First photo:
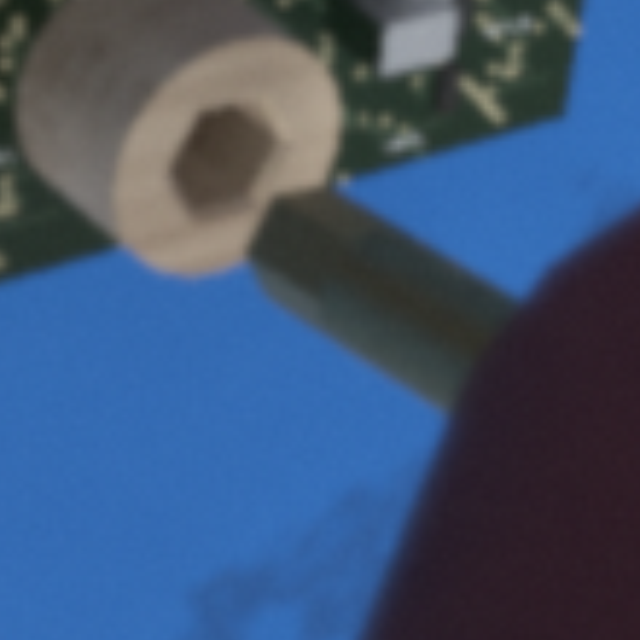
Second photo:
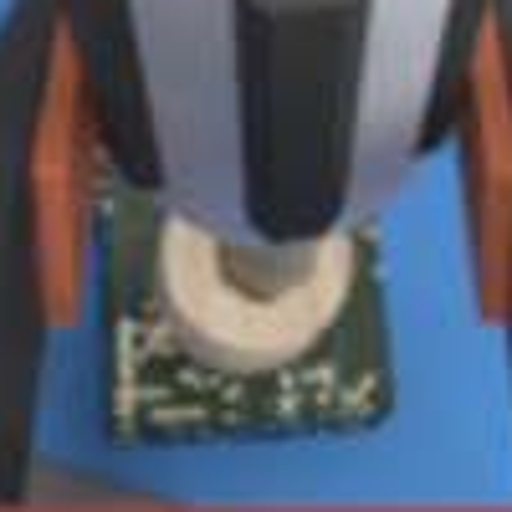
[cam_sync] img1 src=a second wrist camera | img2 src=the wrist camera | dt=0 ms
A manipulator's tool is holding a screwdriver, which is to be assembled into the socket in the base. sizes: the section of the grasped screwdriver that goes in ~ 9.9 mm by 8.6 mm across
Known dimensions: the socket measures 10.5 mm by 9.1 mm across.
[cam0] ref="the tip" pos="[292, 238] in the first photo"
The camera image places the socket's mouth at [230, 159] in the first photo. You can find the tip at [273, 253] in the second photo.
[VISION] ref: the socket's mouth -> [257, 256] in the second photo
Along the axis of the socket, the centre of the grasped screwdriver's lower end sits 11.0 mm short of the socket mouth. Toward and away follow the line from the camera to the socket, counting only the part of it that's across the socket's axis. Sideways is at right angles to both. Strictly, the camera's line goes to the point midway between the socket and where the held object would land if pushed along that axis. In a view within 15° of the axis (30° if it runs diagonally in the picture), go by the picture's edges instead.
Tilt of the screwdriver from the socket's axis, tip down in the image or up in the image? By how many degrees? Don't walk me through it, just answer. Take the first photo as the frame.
down, 5°

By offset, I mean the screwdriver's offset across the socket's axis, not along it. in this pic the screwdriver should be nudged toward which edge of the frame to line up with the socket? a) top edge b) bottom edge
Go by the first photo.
a

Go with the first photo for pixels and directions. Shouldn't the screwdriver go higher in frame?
Yes

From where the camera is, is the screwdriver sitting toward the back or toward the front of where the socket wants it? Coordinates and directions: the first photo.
front

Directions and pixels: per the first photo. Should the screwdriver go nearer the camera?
No

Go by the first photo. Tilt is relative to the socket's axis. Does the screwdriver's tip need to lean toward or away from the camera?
It needs to lean toward the camera.
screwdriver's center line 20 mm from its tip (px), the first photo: [463, 344]
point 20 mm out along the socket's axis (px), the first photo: [392, 290]
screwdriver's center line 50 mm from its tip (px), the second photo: [273, 120]
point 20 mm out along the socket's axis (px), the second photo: [283, 209]
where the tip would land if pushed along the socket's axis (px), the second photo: [260, 277]
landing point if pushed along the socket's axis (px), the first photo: [205, 167]
